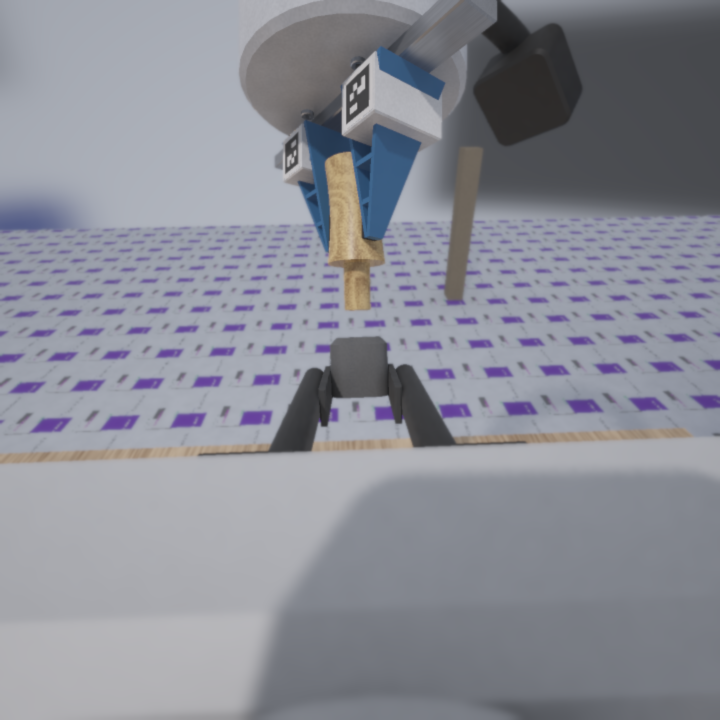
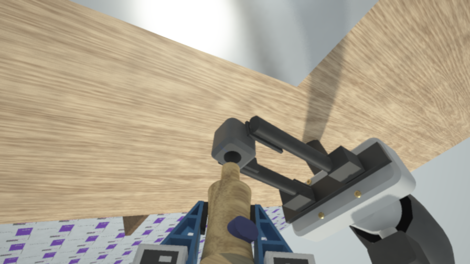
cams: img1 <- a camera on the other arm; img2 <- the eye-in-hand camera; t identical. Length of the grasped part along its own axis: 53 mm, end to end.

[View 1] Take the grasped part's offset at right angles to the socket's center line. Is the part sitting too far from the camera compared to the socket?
Yes
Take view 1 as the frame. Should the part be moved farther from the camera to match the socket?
No
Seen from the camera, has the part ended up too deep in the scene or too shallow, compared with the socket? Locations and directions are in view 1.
Too deep
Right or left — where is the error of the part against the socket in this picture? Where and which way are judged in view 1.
Right
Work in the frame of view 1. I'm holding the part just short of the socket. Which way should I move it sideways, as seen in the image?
Left.
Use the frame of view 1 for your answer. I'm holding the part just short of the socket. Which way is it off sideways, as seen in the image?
Right.
